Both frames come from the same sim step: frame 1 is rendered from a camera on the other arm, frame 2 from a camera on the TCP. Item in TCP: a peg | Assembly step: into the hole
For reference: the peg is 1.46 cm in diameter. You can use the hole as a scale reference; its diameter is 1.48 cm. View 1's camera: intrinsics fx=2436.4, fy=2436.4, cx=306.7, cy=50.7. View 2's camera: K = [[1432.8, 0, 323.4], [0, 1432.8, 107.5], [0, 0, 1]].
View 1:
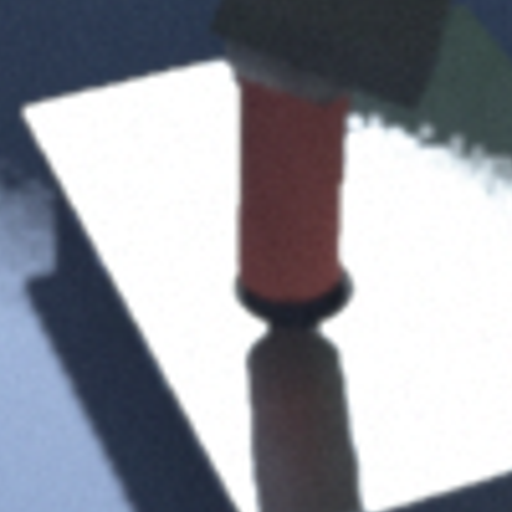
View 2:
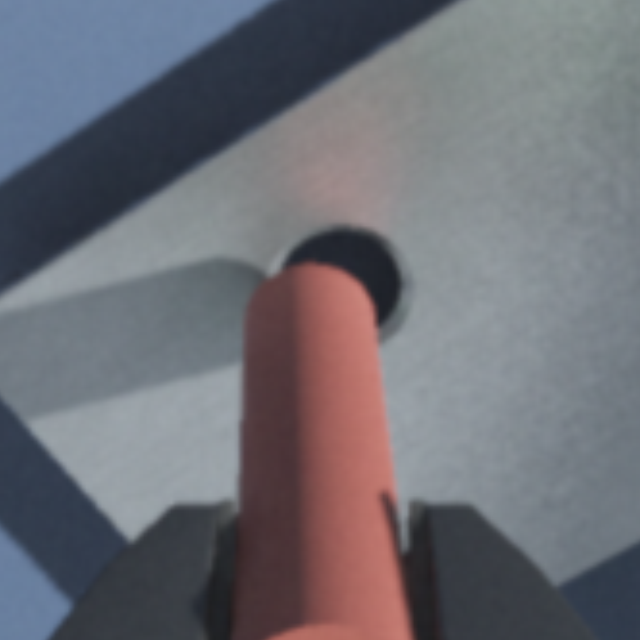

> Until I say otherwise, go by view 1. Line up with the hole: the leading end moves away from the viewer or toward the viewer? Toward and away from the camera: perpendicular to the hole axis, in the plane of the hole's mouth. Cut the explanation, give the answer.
away
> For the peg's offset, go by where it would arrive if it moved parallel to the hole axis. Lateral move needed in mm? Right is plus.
0.8 mm
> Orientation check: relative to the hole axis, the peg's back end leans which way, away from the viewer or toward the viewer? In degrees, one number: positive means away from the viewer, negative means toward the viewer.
0.6
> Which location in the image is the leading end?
[288, 264]
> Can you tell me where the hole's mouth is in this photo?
[293, 287]
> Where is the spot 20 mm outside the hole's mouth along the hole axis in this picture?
[294, 172]
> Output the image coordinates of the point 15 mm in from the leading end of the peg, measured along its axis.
[290, 175]
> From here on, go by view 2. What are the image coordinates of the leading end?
[308, 322]
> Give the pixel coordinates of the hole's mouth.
[339, 291]
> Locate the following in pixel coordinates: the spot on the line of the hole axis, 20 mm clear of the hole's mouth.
[345, 383]
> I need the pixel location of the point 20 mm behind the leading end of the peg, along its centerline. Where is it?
[313, 425]
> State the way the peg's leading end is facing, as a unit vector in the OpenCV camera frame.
[-0.03, -0.37, 0.93]
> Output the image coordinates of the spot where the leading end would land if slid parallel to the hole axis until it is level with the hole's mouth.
[308, 291]
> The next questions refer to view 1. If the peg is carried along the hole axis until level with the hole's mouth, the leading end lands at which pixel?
[287, 305]
